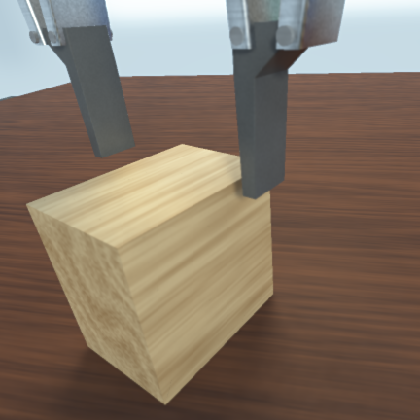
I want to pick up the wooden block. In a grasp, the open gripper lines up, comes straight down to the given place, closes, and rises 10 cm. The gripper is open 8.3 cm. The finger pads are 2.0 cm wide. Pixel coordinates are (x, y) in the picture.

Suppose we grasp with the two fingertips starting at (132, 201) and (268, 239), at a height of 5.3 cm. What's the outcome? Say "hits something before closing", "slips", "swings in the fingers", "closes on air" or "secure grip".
secure grip
